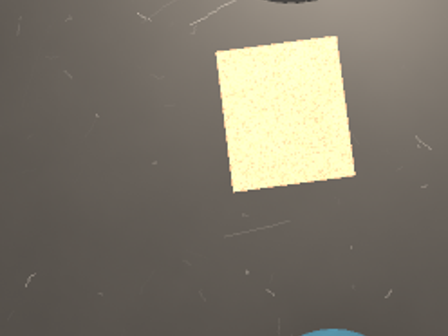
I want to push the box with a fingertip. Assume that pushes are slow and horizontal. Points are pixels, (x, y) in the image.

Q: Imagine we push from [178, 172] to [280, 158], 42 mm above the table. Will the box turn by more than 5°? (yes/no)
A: yes
